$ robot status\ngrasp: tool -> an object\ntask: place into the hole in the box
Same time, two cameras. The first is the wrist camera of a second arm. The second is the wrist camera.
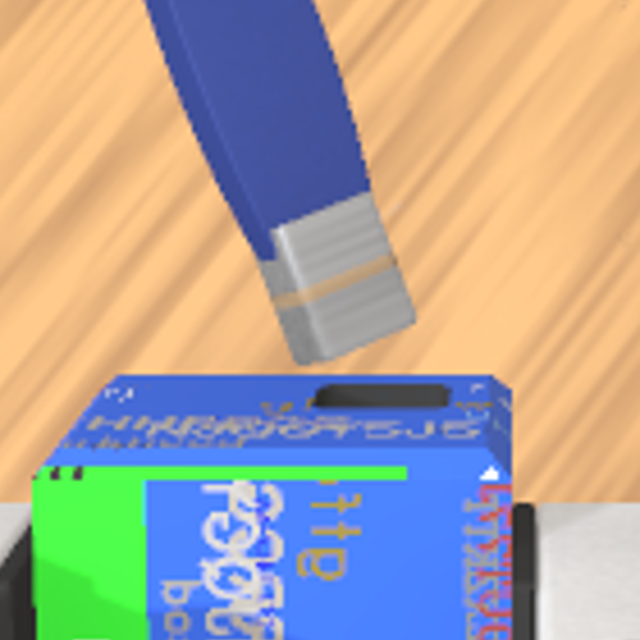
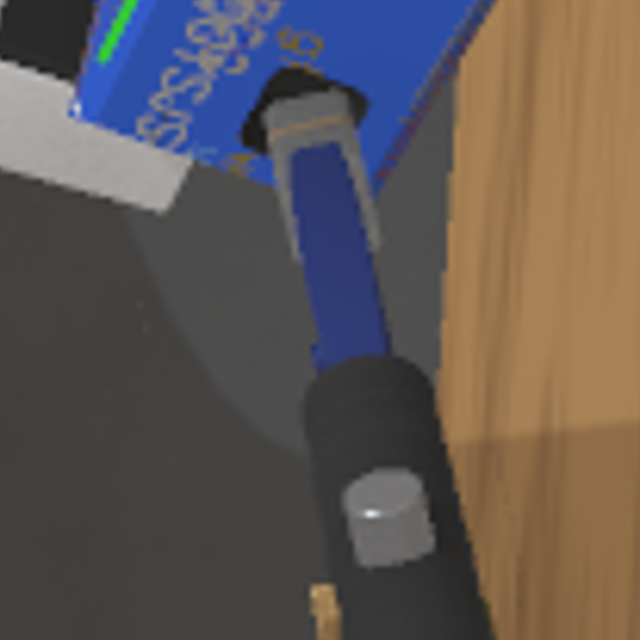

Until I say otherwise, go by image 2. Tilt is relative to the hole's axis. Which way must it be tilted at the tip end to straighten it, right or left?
right
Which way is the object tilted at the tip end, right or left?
Left
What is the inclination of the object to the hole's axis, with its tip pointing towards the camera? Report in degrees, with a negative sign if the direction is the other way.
-19
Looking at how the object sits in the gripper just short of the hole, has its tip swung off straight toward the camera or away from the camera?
Its tip has swung 19° away from the camera.
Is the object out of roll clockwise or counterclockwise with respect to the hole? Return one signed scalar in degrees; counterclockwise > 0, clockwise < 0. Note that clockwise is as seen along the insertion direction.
+33
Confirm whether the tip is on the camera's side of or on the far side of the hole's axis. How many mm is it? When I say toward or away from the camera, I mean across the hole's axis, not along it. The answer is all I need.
1.5 mm to the camera's side
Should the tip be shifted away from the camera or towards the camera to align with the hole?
Away
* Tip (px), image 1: [357, 344]
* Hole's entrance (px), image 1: [382, 396]
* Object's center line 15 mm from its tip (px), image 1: [277, 131]
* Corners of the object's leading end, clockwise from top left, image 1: [291, 368], [386, 326], [424, 320], [327, 363]
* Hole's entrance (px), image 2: [304, 120]
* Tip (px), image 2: [314, 143]
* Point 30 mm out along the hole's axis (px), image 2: [246, 465]
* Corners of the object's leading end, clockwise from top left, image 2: [260, 103], [345, 84], [367, 182], [284, 200]
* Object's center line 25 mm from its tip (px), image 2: [355, 338]
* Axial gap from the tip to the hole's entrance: 3.4 mm
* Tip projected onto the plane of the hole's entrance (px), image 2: [320, 107]
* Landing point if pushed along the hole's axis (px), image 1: [358, 394]
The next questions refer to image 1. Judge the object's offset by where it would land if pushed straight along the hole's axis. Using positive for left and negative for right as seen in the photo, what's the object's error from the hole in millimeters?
+1.6 mm
